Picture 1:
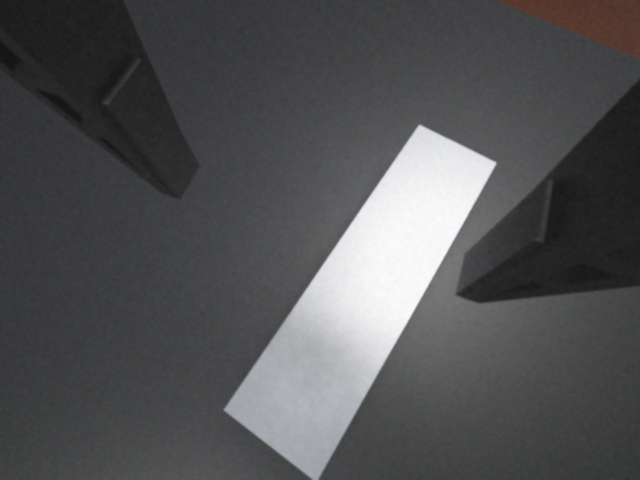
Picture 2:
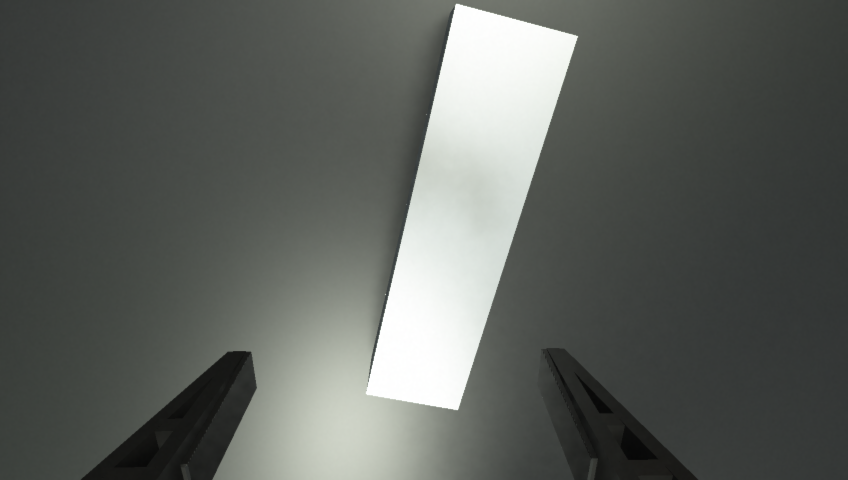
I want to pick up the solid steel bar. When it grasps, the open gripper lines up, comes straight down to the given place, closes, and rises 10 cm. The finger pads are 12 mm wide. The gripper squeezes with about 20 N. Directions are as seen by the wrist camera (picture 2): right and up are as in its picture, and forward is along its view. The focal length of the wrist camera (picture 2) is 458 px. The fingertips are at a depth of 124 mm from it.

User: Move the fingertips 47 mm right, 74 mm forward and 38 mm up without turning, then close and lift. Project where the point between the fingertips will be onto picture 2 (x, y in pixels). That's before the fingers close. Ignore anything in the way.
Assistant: (516, 231)

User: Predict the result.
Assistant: A finger hits the solid steel bar on the way in.
